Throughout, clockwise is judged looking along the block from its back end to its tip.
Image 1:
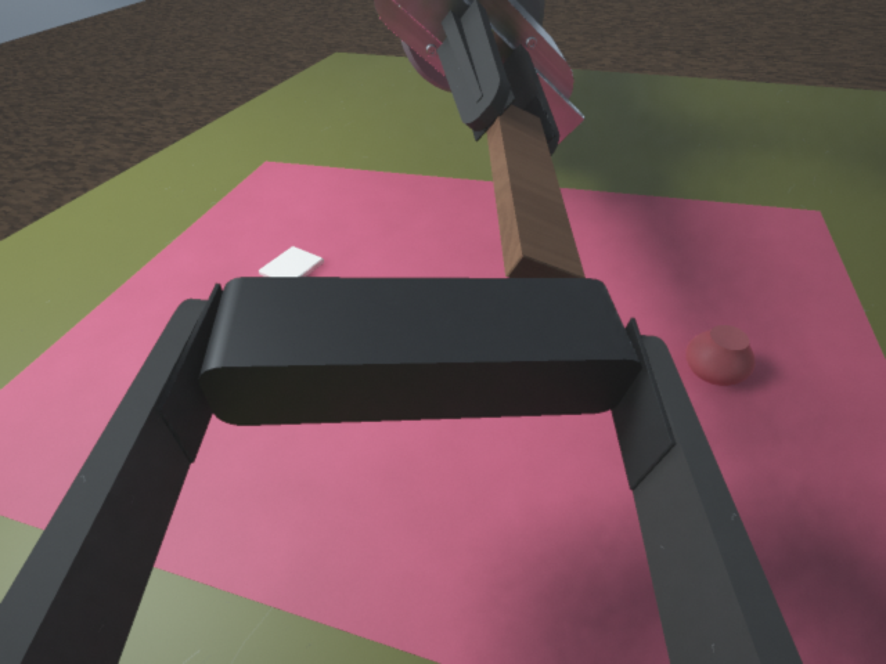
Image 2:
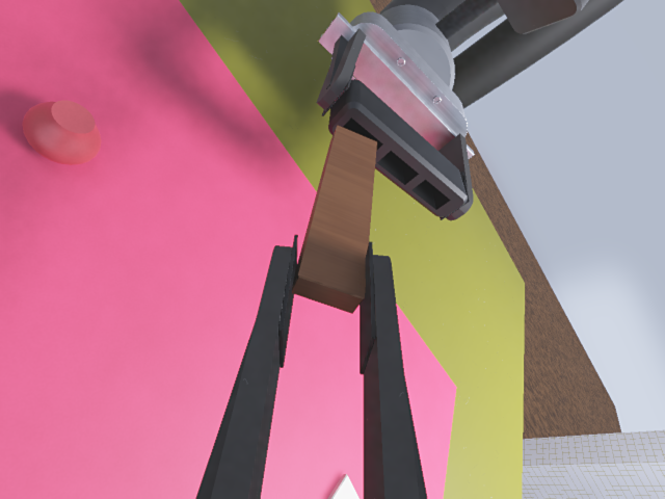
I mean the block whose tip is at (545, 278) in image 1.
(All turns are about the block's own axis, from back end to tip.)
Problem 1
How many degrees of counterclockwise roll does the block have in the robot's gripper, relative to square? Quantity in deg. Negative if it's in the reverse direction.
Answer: -16
